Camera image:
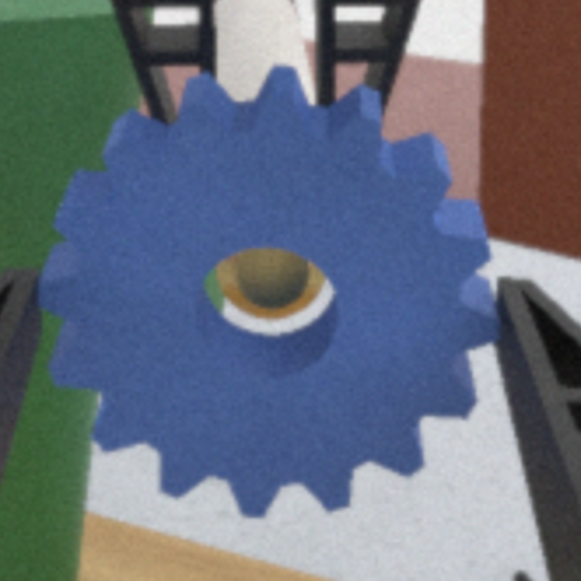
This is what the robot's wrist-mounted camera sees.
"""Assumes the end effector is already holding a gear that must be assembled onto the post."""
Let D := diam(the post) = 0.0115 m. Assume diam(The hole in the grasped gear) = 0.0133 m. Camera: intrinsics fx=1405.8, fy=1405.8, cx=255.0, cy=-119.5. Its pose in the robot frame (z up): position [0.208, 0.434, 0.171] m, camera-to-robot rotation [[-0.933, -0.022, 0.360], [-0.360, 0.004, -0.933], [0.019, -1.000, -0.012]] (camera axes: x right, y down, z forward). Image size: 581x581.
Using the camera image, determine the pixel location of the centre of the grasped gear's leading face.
x=269, y=272

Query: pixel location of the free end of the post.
x=272, y=274

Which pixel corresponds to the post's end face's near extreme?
x=269, y=238

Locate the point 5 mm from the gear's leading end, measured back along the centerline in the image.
x=267, y=297

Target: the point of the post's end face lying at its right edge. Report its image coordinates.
x=309, y=271

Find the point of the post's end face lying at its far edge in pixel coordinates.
x=275, y=309

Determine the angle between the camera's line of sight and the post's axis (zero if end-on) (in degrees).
22

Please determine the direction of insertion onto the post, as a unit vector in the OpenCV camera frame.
[-0.02, -0.11, 0.99]

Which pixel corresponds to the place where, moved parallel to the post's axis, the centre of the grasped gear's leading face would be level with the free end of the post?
x=268, y=256

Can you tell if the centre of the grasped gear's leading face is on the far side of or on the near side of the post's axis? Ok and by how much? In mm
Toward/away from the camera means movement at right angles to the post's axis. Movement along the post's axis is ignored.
2 mm to the near side

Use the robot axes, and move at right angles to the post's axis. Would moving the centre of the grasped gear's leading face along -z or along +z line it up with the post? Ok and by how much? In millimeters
2 mm -z

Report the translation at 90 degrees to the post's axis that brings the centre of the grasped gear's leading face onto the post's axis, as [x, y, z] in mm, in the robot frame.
[-0.3, -0.3, -1.8]

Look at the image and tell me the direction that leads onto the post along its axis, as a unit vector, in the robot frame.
[0.38, -0.92, 0.10]

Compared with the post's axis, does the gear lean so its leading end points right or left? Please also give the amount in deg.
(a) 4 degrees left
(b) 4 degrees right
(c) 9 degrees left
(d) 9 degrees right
b

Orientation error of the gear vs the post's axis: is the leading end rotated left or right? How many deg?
4 degrees right

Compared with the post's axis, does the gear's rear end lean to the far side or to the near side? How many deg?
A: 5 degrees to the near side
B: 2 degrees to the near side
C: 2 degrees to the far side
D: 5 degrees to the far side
D
